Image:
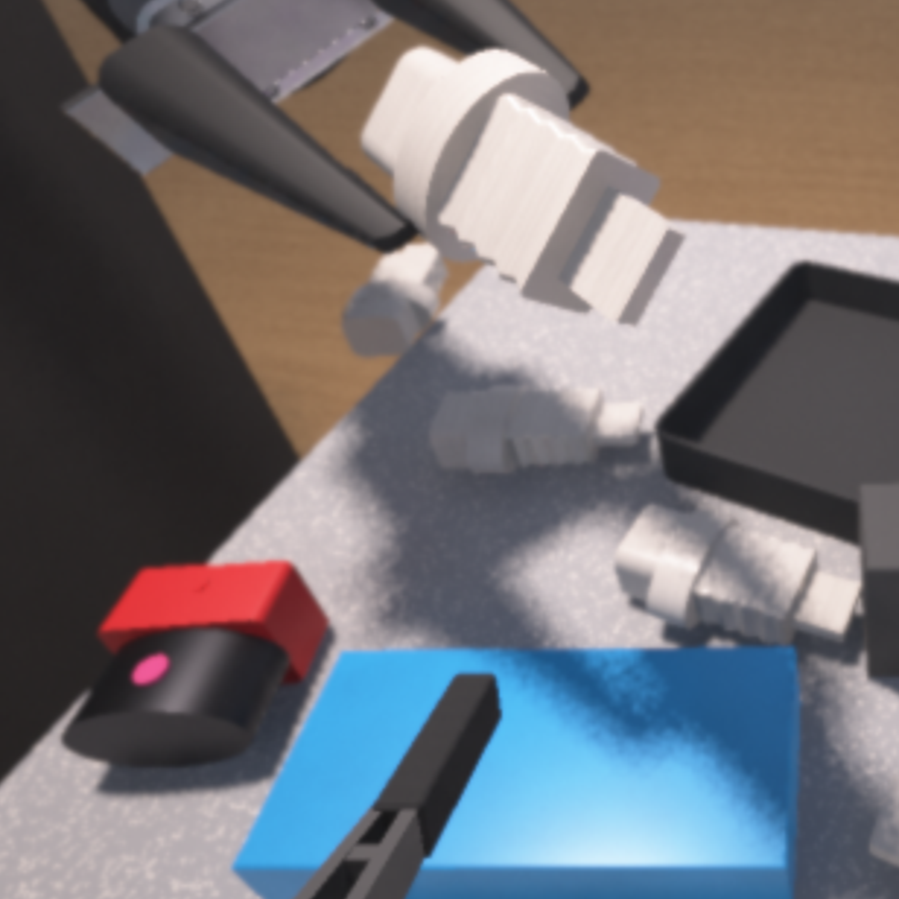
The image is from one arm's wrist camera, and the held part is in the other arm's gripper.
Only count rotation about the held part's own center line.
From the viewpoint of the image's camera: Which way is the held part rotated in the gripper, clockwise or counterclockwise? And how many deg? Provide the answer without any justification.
27° counterclockwise

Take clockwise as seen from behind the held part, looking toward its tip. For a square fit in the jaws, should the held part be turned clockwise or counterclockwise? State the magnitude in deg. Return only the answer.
27° counterclockwise

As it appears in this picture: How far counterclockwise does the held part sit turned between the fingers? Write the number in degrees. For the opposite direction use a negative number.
27

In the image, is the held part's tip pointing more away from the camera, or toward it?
Toward
